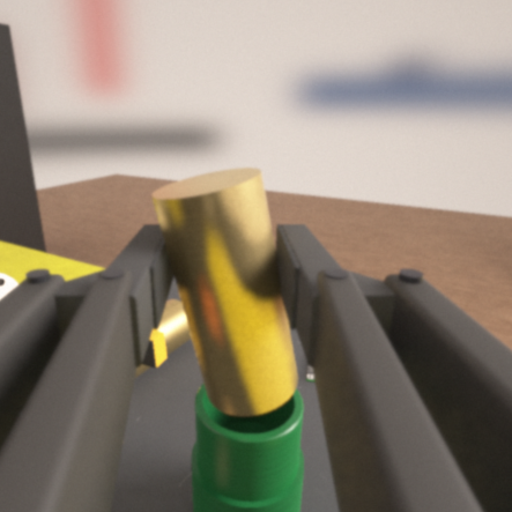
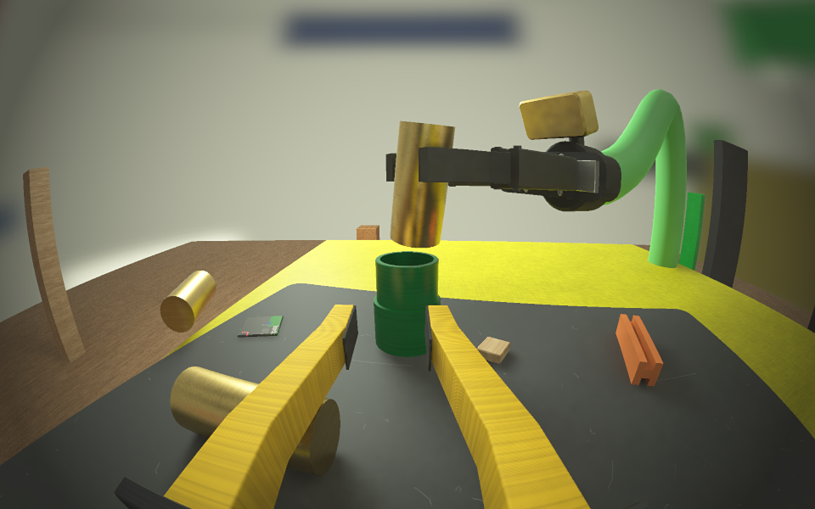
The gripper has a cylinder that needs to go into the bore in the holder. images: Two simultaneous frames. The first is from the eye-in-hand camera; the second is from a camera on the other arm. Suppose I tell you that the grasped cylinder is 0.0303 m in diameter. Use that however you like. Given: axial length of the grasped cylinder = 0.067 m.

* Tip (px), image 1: [251, 381]
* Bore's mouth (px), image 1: [248, 399]
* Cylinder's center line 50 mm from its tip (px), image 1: [219, 240]
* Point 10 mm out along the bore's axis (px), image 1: [249, 375]
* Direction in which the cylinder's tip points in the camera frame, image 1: [0.21, 0.92, 0.35]
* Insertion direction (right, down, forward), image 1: [0.00, 0.94, 0.35]
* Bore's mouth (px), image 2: [407, 258]
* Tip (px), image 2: [415, 237]
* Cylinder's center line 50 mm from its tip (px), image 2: [424, 154]
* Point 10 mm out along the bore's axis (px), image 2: [406, 242]
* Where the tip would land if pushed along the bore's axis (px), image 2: [415, 257]
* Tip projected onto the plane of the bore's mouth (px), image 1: [250, 410]
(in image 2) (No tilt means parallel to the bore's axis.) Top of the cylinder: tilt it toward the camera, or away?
Away
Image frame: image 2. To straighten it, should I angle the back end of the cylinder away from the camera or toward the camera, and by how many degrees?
Away from the camera, 11 degrees
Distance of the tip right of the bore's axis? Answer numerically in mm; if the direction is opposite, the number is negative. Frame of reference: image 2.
5
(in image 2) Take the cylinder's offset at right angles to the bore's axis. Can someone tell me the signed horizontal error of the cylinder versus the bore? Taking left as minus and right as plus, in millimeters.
+5 mm
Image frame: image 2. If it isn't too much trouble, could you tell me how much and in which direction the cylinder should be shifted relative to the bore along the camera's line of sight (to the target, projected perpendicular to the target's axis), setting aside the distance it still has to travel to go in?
3 mm toward the camera
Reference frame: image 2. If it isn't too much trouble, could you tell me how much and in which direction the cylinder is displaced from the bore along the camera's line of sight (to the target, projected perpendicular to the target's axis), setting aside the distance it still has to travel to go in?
3 mm away from the camera
